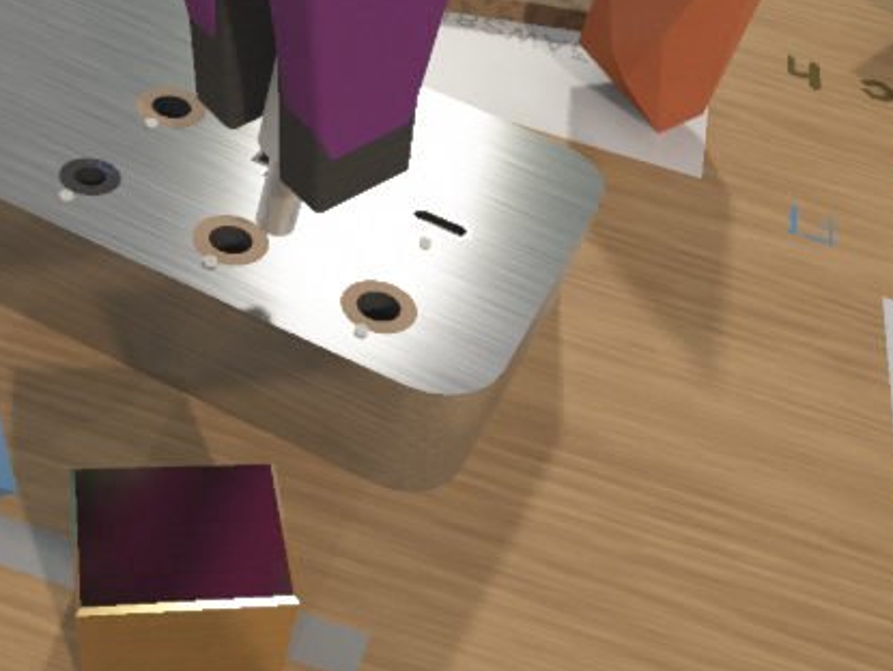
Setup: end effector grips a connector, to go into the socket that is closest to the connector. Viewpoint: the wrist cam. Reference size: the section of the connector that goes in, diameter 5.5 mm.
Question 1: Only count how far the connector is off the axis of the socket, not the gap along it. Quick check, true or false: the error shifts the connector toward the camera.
True
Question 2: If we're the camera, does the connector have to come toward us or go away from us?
away from us
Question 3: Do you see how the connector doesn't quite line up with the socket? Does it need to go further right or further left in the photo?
It needs to go further left.
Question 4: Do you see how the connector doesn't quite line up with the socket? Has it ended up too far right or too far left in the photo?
It's ended up too far right.
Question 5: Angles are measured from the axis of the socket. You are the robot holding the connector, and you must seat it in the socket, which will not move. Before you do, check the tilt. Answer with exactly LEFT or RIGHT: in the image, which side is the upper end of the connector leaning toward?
RIGHT
